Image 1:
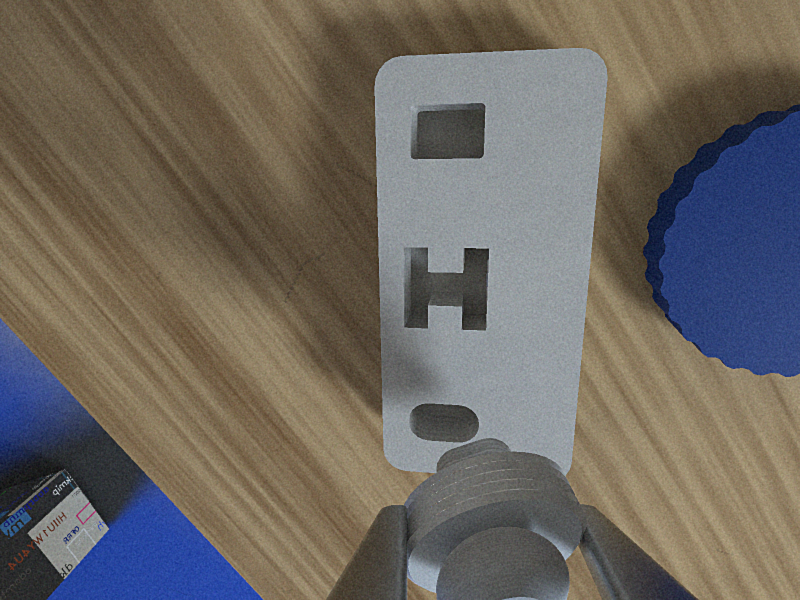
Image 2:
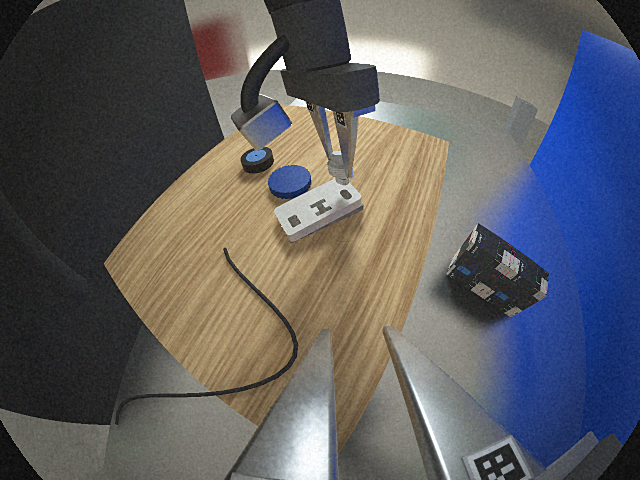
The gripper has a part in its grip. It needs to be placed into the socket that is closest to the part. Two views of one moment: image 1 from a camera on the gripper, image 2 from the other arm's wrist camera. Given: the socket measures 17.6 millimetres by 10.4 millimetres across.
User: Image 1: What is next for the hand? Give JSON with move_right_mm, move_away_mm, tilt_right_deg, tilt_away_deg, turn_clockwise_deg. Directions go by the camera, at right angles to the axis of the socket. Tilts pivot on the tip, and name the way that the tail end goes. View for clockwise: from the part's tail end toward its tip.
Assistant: {"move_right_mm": -7.7, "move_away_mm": -0.9, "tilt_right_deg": -8, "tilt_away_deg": 0, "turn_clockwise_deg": 20}
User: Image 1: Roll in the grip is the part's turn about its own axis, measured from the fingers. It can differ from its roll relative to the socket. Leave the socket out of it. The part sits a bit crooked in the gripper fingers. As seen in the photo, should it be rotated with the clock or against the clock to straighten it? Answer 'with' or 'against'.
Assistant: with
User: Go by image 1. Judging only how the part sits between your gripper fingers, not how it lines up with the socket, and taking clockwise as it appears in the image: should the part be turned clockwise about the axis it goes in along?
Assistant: Yes
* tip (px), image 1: x=473, y=461
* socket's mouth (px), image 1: x=443, y=423
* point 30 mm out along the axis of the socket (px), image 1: x=433, y=501
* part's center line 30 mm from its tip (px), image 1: x=498, y=568
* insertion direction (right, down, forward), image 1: [0.15, -0.27, 0.95]
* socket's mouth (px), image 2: x=345, y=194
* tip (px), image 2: x=342, y=182
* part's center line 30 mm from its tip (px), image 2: x=338, y=160
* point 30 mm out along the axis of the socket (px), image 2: x=344, y=175
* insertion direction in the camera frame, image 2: [0.14, 0.52, 0.84]
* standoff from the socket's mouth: 14 mm
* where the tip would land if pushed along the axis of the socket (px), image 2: x=343, y=190
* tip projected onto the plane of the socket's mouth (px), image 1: x=474, y=429
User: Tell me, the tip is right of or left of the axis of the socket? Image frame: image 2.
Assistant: left
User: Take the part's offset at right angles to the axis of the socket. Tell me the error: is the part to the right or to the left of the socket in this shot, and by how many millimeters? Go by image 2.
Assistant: To the left, 3 millimeters
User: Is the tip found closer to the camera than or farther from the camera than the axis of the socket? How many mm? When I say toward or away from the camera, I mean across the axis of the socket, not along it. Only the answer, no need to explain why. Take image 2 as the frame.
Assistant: farther, 7 mm
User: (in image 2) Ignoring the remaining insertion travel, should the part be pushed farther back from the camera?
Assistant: No.
